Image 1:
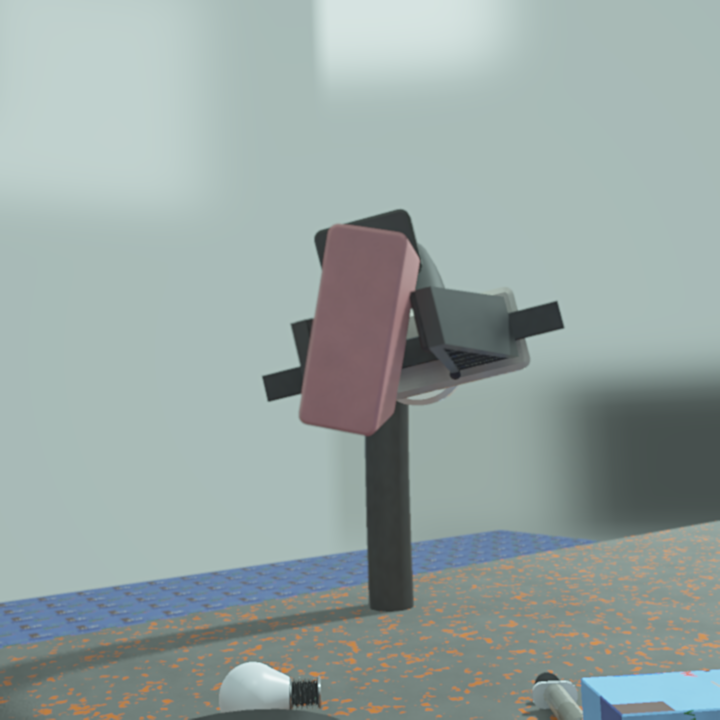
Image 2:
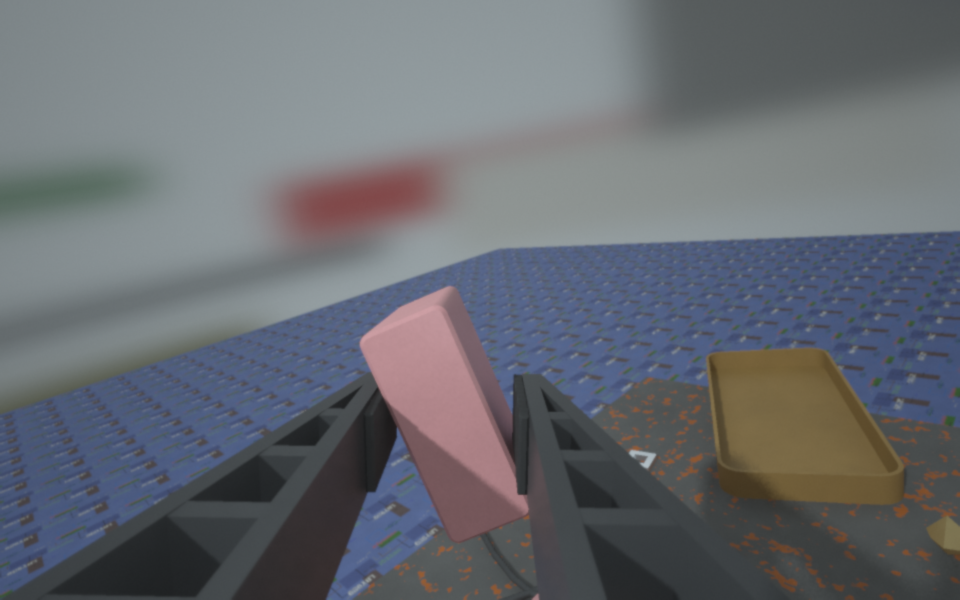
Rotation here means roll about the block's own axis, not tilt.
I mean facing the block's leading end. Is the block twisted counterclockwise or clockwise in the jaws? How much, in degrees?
23.9 degrees clockwise
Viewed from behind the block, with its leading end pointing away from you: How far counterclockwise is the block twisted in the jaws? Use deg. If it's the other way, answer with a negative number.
23.9
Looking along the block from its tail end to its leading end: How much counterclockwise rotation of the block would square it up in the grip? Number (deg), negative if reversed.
-23.9
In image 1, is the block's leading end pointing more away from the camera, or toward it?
toward
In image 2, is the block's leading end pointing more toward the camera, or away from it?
away
